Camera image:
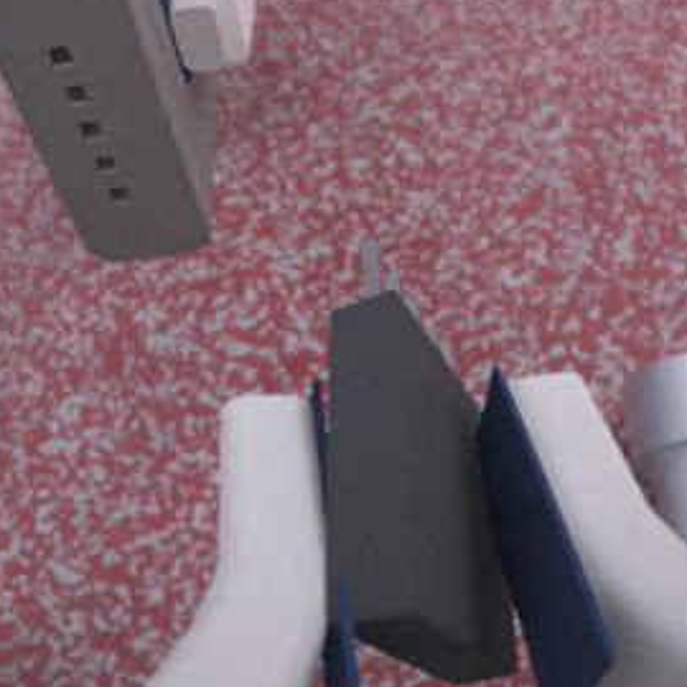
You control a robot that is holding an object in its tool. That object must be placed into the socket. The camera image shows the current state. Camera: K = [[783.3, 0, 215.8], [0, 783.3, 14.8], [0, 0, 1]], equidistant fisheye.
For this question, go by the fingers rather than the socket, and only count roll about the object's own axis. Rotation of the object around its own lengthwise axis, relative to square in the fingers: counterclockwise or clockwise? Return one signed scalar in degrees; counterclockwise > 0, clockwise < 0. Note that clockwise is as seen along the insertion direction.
31
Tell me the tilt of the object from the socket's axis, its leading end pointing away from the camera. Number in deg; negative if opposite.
2
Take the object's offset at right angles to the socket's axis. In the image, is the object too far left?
No
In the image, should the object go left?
Yes
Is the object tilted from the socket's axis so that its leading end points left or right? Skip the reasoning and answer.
Right
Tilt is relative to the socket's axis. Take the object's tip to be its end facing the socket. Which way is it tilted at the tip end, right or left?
right
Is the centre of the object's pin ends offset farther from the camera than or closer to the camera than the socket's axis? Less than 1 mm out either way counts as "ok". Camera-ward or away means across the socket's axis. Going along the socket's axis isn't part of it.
Farther
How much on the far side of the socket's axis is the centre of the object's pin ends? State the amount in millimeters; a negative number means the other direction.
9.4
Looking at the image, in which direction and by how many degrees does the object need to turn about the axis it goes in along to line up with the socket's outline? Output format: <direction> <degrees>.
clockwise 19
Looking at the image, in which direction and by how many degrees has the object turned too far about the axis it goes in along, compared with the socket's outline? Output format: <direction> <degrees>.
counterclockwise 19
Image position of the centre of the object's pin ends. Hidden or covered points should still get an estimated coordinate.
(413, 304)
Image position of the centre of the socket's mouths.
(90, 131)
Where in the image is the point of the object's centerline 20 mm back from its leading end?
(427, 478)
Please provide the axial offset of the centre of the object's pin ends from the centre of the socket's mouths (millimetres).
17.8
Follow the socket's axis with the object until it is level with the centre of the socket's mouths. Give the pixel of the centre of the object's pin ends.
(387, 185)
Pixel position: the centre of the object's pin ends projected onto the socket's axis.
(65, 251)
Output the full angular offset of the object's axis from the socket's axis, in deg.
5
